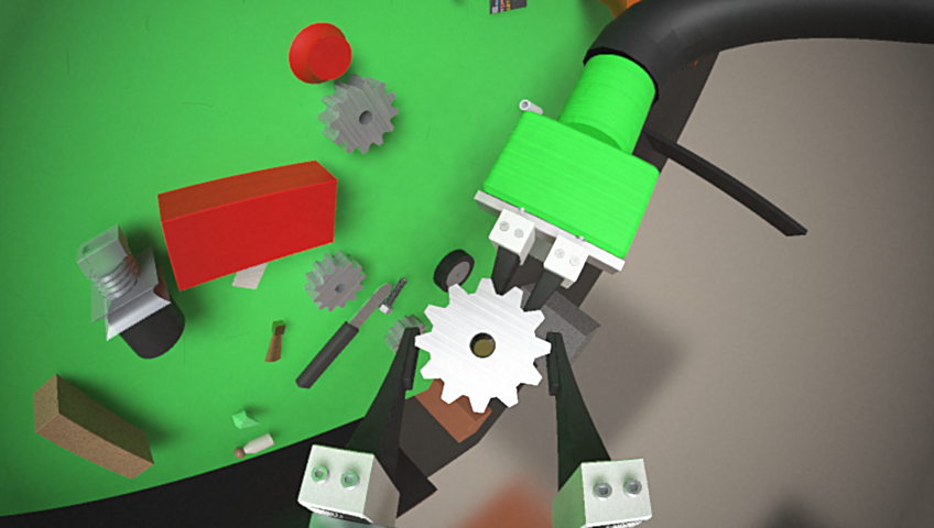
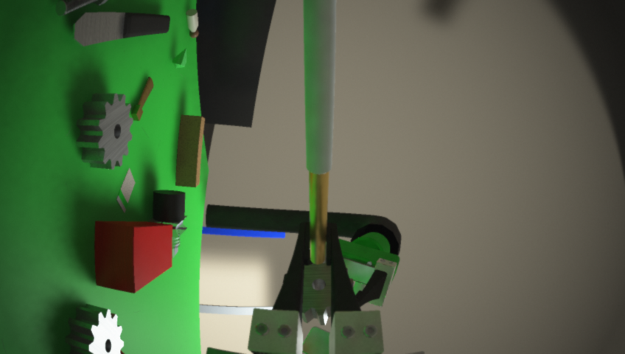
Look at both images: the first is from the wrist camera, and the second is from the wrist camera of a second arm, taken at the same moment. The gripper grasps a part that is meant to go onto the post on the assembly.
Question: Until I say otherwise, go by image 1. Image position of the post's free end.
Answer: [483, 348]
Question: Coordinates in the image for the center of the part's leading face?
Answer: [482, 344]
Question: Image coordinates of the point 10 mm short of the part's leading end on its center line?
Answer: [482, 344]
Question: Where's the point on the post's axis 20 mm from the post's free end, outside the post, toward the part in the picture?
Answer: [478, 349]
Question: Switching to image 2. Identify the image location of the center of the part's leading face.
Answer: [318, 284]
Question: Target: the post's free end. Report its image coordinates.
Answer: [317, 258]
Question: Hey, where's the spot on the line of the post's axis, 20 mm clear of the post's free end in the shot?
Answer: [317, 275]
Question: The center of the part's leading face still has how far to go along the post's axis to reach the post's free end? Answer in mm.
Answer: 27.4 mm
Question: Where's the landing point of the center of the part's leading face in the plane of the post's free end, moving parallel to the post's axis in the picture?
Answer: [319, 262]
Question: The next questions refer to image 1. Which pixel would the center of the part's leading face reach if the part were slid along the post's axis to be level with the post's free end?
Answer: [488, 344]
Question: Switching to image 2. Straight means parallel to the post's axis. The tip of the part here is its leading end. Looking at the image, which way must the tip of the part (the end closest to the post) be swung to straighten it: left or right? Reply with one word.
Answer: right
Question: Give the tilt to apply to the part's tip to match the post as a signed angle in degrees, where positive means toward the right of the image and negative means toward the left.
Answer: +6°
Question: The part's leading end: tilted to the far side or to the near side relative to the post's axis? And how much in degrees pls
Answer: 2° to the far side
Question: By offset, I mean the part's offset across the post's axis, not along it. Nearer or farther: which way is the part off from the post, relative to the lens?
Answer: Nearer
